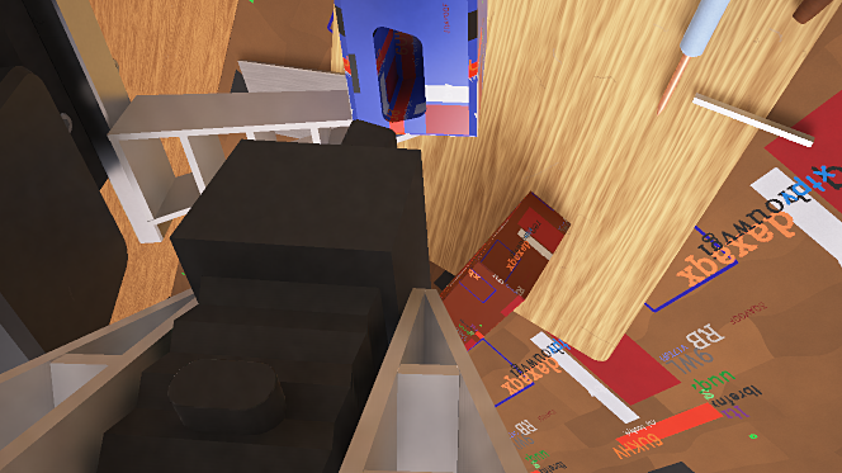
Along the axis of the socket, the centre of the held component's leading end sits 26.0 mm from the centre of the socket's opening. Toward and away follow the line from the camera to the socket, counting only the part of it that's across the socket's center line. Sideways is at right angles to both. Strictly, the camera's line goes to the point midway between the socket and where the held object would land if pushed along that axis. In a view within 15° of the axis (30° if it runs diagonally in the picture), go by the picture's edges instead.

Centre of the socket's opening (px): (401, 77)
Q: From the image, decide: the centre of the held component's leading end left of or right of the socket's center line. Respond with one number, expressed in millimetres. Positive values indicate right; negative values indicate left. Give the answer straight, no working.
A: +1
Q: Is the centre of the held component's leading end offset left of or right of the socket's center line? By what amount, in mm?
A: Right, 1 mm
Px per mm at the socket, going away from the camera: 4.1
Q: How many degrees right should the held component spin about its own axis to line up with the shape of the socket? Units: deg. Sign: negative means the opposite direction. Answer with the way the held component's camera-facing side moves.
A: 0.0
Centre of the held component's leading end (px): (380, 166)
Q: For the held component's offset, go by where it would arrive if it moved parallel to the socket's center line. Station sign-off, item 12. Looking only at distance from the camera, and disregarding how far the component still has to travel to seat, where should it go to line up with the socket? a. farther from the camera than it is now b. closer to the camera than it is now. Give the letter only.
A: b
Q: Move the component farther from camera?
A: No
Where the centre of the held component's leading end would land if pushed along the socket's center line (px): (404, 87)
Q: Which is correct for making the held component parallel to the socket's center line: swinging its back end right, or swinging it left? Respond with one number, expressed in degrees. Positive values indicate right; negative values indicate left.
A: +2.3
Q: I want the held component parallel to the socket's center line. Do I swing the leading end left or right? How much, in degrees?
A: Left, 2.3 degrees
